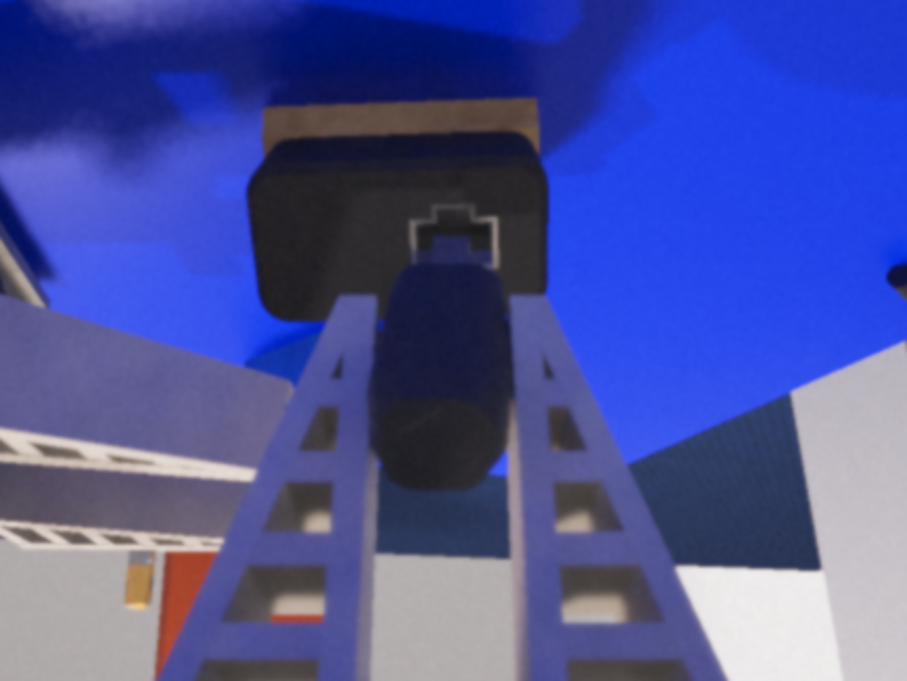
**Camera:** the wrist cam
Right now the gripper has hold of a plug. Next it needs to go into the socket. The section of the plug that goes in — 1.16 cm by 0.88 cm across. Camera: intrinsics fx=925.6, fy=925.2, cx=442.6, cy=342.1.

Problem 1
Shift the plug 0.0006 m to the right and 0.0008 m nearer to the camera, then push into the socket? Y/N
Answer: No. Swing the plug's tail end 3° to the right, pivoting on its tip. Then make that move, and push it straight in.
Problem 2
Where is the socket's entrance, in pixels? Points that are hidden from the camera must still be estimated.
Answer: (454, 244)
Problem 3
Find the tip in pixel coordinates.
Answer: (452, 271)
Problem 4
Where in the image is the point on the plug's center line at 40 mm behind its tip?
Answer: (439, 407)
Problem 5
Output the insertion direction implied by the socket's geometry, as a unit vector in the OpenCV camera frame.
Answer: [-0.01, -0.41, 0.91]
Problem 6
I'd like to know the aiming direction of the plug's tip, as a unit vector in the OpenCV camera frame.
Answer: [0.04, -0.42, 0.91]
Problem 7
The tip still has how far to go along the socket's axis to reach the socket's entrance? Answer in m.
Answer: 0.0100 m
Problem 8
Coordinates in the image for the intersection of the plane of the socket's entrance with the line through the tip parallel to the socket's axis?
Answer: (451, 249)
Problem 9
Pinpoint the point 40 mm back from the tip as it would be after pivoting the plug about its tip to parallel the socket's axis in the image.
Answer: (457, 404)
